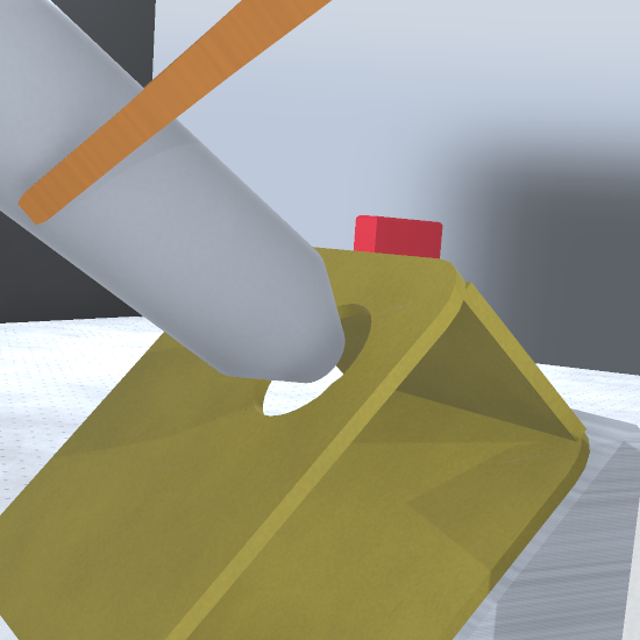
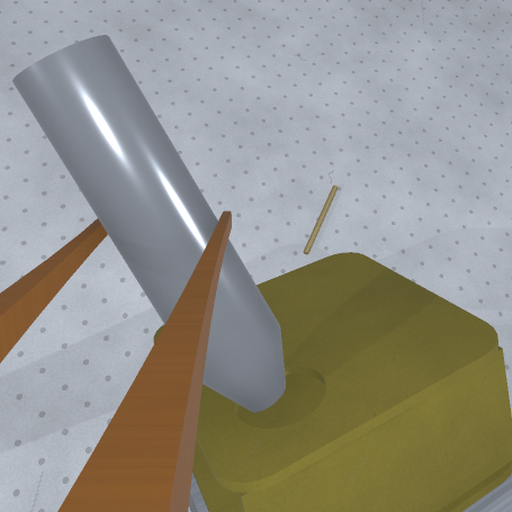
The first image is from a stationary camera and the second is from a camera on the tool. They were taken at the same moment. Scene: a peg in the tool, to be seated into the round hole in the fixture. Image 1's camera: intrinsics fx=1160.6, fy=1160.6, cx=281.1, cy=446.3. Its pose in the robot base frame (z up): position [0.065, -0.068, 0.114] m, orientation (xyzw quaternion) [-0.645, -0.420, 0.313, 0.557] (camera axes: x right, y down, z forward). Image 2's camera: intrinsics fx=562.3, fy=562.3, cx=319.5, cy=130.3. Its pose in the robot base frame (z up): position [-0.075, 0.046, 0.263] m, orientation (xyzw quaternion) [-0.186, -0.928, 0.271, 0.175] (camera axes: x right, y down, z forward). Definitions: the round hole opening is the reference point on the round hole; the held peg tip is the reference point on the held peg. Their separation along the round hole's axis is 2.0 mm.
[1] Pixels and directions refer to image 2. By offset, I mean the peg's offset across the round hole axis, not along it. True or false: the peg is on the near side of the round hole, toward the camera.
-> True
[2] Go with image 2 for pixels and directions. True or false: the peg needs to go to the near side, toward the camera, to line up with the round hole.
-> False
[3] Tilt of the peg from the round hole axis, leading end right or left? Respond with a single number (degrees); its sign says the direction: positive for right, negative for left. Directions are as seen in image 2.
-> 17.0
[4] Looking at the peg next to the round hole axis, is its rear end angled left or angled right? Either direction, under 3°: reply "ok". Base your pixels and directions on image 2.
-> Left
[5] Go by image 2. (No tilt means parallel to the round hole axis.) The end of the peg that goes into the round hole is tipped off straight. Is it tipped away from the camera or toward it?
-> toward
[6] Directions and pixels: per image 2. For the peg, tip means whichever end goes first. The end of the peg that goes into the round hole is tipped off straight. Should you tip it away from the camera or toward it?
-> away
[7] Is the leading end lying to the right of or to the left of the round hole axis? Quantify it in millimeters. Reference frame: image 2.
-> Left, 3.7 mm
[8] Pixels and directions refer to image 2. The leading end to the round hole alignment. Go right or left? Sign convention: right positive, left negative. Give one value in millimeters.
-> 3.7
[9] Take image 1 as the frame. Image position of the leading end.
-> [316, 352]
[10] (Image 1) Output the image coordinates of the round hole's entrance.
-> [310, 358]
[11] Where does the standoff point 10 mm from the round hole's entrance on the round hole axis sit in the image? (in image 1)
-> [275, 319]
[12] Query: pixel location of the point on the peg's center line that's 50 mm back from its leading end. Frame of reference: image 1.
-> [116, 185]
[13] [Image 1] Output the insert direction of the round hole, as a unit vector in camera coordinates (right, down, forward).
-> [0.62, 0.63, 0.46]
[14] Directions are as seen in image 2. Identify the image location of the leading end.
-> [267, 395]
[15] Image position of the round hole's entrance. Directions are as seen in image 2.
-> [280, 394]
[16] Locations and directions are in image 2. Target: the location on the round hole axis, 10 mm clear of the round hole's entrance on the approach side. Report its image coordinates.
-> [273, 363]
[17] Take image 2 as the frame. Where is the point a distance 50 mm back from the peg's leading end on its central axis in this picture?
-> [175, 245]
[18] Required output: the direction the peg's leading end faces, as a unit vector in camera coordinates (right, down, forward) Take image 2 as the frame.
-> [0.47, 0.87, 0.14]
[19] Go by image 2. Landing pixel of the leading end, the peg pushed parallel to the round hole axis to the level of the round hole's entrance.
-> [268, 401]
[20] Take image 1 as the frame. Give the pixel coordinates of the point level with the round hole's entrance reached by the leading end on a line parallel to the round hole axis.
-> [323, 360]
